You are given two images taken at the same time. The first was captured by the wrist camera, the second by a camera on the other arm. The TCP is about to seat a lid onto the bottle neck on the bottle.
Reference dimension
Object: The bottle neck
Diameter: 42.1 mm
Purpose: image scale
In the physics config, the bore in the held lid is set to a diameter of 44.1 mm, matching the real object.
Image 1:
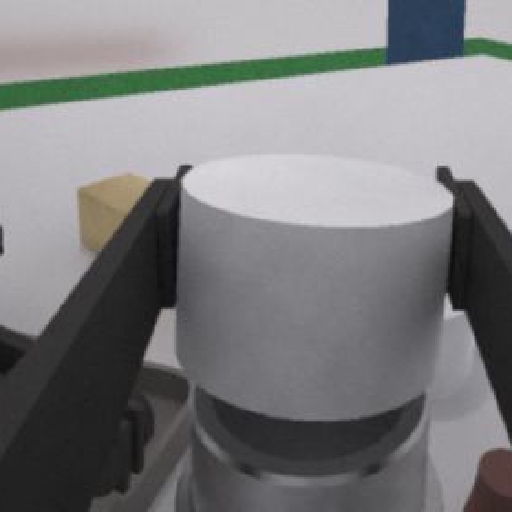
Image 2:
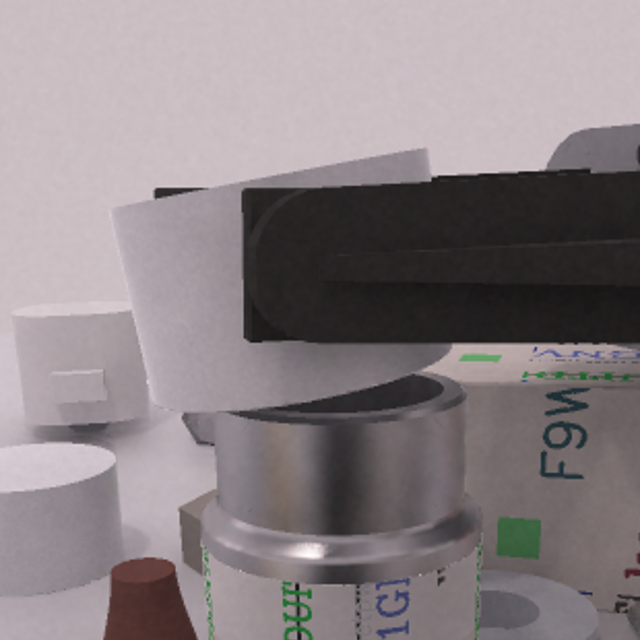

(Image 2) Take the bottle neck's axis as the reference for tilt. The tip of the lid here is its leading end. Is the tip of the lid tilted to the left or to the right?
The tip is tilted to the right.
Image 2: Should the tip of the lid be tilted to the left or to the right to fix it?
The tip should be tilted to the left.
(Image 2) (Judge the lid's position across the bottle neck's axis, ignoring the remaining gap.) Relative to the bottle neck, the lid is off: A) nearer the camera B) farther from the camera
A
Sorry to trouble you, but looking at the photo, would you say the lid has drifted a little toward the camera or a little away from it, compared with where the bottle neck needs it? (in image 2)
toward
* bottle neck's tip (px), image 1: (309, 381)
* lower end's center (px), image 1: (307, 339)
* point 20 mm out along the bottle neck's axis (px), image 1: (310, 278)
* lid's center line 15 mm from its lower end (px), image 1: (312, 260)
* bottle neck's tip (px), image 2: (338, 388)
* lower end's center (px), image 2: (301, 371)
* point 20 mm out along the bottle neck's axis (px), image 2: (336, 263)
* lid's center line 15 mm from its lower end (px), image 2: (284, 276)
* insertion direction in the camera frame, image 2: [0.03, 0.94, 0.35]
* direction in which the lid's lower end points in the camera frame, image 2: [0.18, 0.92, 0.34]
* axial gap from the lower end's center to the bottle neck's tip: 3.7 mm
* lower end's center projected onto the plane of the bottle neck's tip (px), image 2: (302, 393)
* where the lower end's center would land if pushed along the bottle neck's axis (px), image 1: (307, 356)
